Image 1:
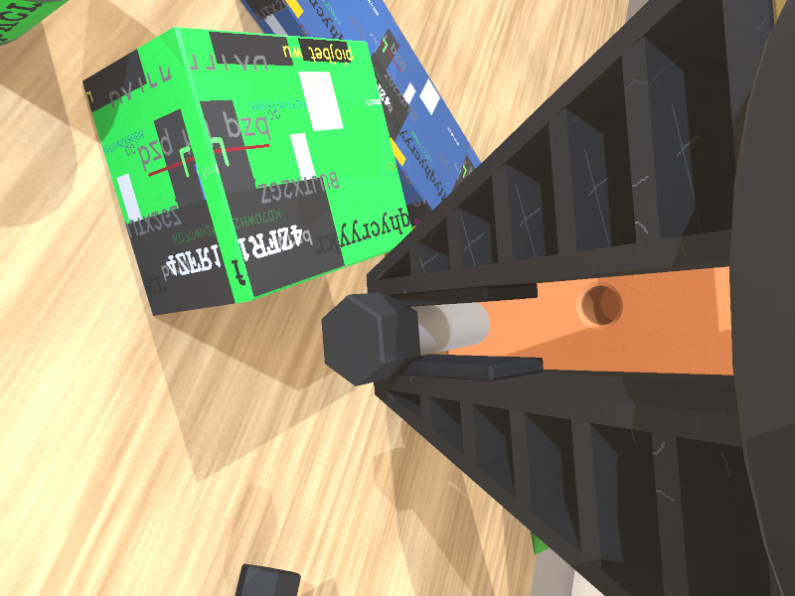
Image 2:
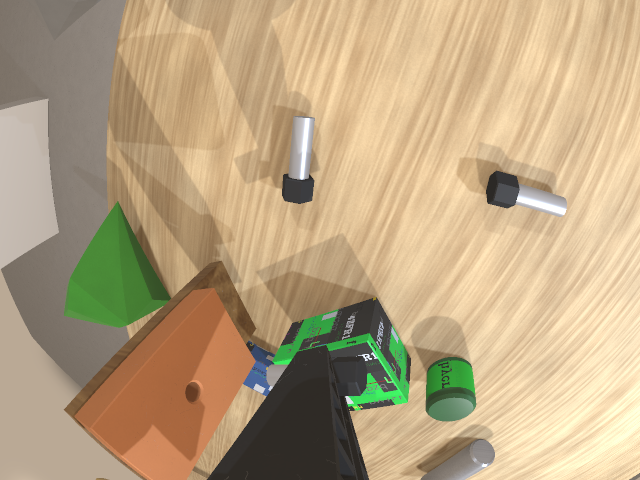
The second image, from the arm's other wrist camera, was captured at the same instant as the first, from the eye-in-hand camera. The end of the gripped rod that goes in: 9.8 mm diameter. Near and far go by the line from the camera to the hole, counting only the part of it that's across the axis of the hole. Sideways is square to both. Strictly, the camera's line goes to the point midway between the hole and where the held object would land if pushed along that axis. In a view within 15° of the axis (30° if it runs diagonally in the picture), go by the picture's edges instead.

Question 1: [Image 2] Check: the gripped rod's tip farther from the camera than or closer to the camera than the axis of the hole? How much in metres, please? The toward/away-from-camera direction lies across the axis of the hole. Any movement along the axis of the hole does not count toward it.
Farther, 0.008 m
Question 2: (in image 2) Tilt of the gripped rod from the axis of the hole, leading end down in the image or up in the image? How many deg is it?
Down, 0.3 deg
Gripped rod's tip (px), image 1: (470, 322)
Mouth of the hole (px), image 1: (598, 305)
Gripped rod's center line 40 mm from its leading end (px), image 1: (350, 340)
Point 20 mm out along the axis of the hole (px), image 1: (567, 309)
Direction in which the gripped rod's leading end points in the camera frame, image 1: [0.60, -0.04, 0.80]
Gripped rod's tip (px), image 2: (272, 375)
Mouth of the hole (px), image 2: (194, 392)
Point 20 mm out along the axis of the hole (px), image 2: (225, 397)
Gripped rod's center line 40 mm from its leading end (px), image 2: (362, 375)
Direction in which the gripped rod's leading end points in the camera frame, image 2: [-0.91, 0.17, 0.38]
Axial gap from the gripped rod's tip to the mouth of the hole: 0.039 m
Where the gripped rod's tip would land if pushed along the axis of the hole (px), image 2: (208, 370)
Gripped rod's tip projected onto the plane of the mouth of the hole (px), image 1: (545, 313)
